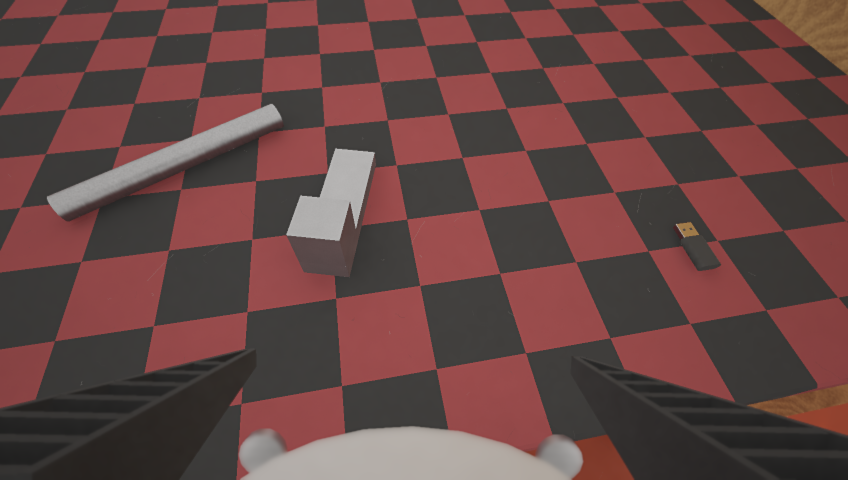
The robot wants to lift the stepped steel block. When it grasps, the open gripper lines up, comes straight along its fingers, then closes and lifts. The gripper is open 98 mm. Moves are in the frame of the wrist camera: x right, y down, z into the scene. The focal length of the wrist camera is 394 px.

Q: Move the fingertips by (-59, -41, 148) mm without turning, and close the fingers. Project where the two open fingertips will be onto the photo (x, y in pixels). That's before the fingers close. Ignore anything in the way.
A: (261, 233) and (404, 237)

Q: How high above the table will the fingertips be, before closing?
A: 7 mm

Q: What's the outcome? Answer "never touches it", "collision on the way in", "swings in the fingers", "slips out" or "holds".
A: holds
